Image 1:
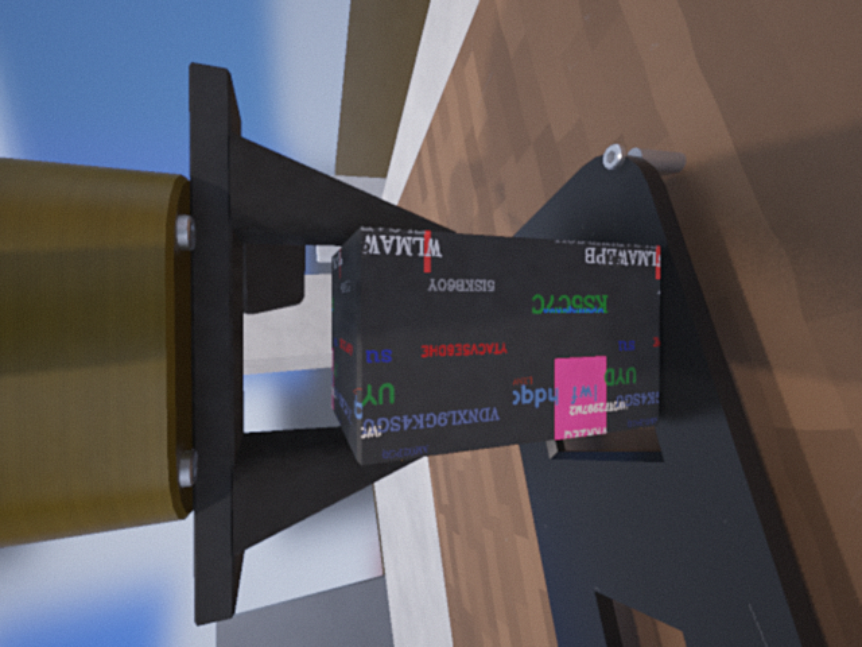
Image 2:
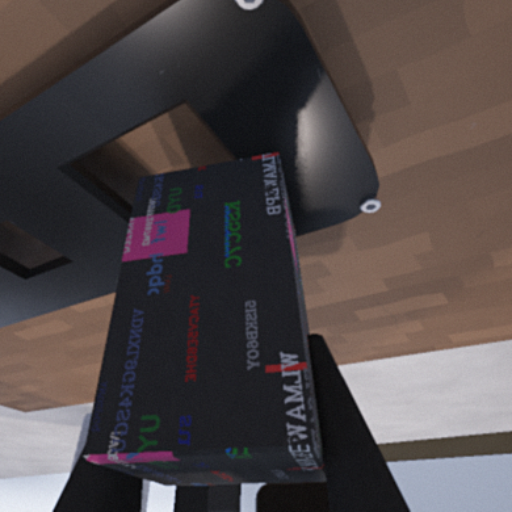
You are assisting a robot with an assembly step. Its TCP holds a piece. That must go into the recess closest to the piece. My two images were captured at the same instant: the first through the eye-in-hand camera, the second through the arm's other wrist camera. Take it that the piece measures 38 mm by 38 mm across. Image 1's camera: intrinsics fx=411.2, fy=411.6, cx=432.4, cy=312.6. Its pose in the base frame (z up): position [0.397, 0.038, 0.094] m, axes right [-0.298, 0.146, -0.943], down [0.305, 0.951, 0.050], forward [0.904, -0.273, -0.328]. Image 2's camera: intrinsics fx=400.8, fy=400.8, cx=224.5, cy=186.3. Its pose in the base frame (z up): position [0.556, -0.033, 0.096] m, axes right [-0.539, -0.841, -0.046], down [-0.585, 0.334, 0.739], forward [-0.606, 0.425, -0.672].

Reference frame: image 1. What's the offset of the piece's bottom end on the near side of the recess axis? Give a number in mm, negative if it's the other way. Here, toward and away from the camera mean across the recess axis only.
+12.6
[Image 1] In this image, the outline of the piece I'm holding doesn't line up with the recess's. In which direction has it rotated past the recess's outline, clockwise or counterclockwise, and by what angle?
Clockwise, 19°.
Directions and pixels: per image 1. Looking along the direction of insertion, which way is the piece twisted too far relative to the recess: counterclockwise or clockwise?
clockwise
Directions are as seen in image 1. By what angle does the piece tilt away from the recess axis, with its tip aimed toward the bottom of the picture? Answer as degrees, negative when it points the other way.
+2
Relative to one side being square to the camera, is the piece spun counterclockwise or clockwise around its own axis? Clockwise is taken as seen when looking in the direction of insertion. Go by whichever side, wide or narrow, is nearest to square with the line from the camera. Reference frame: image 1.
clockwise
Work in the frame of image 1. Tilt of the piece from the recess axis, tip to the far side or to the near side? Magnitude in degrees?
1° to the far side
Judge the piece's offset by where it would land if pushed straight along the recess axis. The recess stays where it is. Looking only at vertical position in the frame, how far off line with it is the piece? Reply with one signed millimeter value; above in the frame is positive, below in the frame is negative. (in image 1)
+11.4 mm
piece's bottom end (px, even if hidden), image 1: (597, 331)
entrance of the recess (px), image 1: (576, 376)
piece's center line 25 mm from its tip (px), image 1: (511, 333)
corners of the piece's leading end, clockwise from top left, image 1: (553, 266), (659, 249), (658, 422), (552, 389)
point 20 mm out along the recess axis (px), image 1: (513, 384)
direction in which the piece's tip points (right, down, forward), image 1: [0.94, -0.01, 0.34]
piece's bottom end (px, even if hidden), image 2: (224, 207)
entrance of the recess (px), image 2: (170, 187)
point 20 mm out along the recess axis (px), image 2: (159, 246)
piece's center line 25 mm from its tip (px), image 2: (223, 284)
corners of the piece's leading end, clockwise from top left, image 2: (142, 176), (276, 152), (293, 234), (184, 249)
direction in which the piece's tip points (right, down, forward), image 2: [0.00, -0.74, 0.67]
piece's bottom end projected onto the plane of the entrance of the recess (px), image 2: (224, 204)
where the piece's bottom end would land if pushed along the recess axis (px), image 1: (601, 331)
